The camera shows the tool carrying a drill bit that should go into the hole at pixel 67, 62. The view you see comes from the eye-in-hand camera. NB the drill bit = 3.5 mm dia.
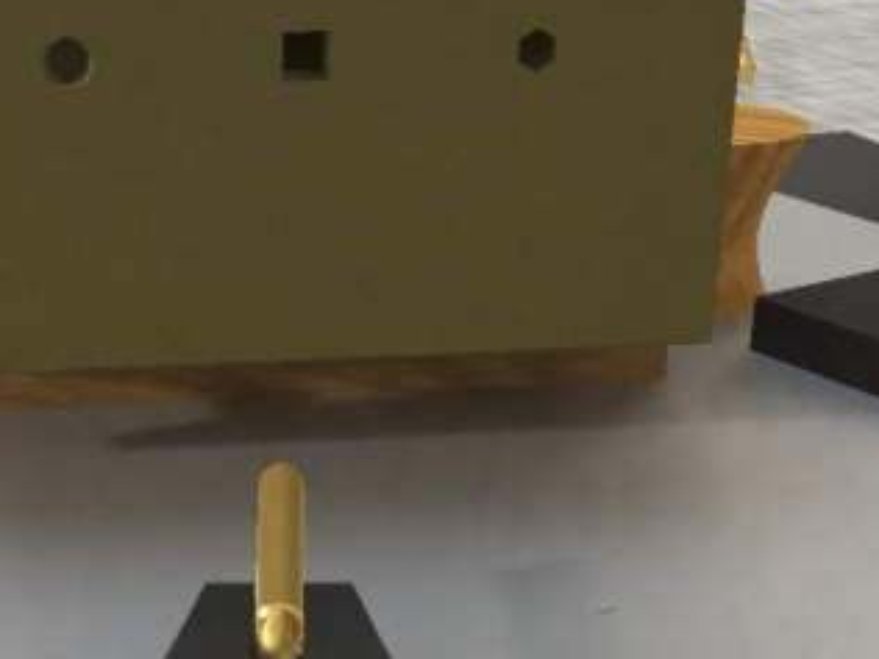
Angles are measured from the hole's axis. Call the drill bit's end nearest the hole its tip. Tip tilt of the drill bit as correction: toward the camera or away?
As correction, the tip should be tilted 2° toward the camera.
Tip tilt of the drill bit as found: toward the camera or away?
As found, the tip is tilted 2° away from the camera.
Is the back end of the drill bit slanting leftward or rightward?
It slants leftward.
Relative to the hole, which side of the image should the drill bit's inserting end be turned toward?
Left
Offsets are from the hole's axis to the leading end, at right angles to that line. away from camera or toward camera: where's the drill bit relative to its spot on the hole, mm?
away from camera, 29.6 mm
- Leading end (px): x=281, y=482
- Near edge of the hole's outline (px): x=61, y=40
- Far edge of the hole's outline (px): x=74, y=84
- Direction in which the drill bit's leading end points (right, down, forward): [0.00, -0.46, 0.89]
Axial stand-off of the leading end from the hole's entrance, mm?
Can't tell exactly from nearly end-on: probably 22 to 41 mm. A look from the side would help.
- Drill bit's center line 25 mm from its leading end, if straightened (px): x=328, y=619
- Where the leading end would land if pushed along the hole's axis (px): x=237, y=354
